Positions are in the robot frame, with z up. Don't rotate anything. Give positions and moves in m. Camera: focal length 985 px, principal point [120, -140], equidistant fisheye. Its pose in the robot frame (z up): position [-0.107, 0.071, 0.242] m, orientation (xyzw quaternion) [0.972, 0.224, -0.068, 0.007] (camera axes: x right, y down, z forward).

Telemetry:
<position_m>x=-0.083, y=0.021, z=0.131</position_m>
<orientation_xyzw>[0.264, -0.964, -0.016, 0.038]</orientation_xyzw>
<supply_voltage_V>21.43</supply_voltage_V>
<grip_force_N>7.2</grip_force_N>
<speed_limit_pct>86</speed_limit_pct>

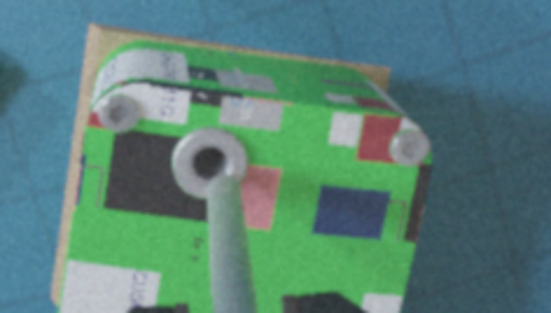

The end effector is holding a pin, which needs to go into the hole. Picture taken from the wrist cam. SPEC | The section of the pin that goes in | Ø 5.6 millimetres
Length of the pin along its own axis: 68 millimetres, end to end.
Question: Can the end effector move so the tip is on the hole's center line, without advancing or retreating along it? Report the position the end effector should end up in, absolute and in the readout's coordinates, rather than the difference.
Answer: x=-0.086, y=0.022, z=0.131
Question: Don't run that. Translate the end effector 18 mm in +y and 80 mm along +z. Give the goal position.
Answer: x=-0.083, y=0.039, z=0.211
